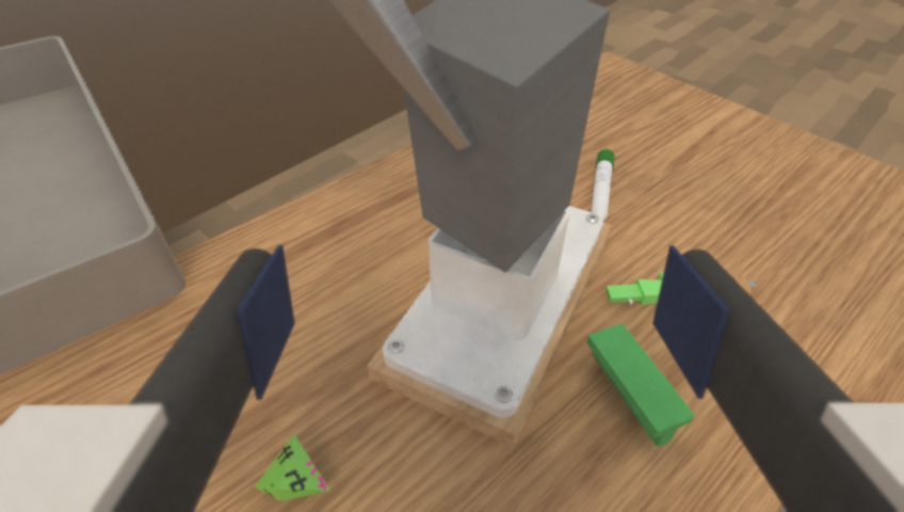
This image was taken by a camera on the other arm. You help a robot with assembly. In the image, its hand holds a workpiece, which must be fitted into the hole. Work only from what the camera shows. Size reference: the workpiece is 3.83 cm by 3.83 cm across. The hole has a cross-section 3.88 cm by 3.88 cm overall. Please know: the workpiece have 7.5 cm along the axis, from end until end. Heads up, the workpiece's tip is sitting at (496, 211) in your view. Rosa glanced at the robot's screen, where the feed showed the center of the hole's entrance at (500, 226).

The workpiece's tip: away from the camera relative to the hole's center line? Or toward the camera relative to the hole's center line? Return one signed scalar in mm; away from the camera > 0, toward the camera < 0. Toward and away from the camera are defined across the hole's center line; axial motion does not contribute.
-2.2
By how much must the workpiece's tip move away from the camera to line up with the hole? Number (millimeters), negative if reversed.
2.2
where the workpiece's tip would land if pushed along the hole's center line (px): (495, 229)
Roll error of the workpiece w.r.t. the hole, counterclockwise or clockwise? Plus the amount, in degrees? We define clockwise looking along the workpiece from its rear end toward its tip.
clockwise, 14°
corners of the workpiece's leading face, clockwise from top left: (422, 217), (488, 158), (569, 205), (505, 273)
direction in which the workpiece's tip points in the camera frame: [0.05, 0.57, 0.82]
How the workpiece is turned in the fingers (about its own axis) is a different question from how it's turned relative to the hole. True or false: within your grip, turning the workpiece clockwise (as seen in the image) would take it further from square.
True
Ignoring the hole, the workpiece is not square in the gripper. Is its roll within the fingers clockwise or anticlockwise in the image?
Clockwise
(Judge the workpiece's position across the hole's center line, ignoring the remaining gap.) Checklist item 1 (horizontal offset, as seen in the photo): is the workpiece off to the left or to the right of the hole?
Left
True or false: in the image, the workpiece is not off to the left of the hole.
False
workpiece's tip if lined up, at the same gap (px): (502, 208)
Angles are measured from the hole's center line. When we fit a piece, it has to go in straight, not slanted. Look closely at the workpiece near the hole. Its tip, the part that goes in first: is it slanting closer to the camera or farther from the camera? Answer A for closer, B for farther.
B
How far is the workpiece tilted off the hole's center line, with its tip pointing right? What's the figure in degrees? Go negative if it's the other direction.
1
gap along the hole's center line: 8.9 mm
